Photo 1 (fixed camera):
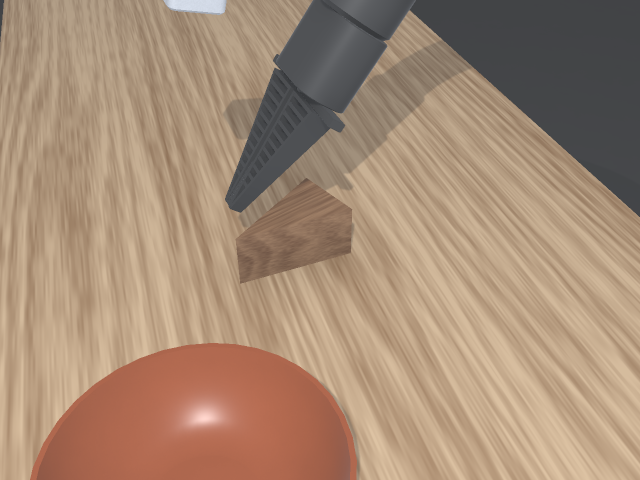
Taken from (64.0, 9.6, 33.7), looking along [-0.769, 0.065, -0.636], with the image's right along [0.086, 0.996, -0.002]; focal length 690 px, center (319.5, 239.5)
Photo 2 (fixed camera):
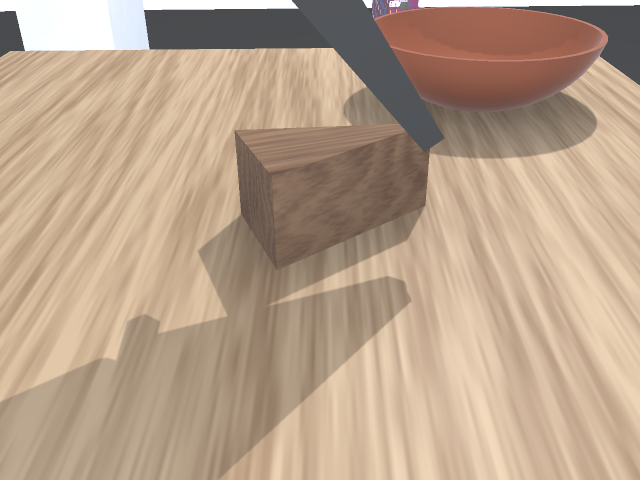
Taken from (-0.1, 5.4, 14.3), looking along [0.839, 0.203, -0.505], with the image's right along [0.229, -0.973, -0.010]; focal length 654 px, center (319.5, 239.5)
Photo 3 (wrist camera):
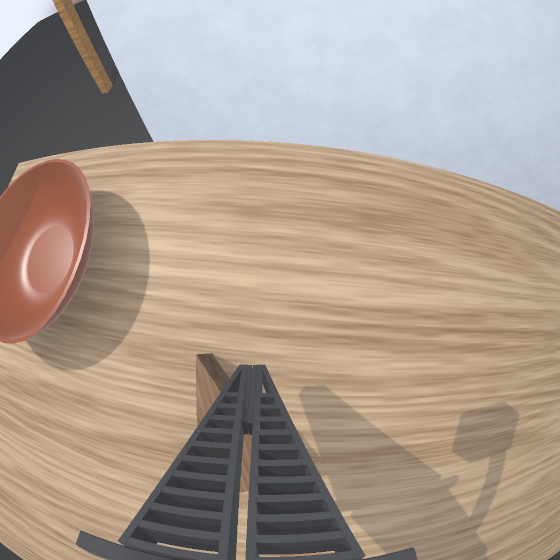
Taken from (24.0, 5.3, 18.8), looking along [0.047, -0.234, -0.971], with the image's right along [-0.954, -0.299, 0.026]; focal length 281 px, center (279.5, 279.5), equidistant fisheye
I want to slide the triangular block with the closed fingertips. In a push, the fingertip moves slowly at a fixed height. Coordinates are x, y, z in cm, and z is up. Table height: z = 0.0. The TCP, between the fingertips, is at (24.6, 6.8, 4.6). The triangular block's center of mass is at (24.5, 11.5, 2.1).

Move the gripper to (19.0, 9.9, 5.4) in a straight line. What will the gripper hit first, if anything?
Nothing
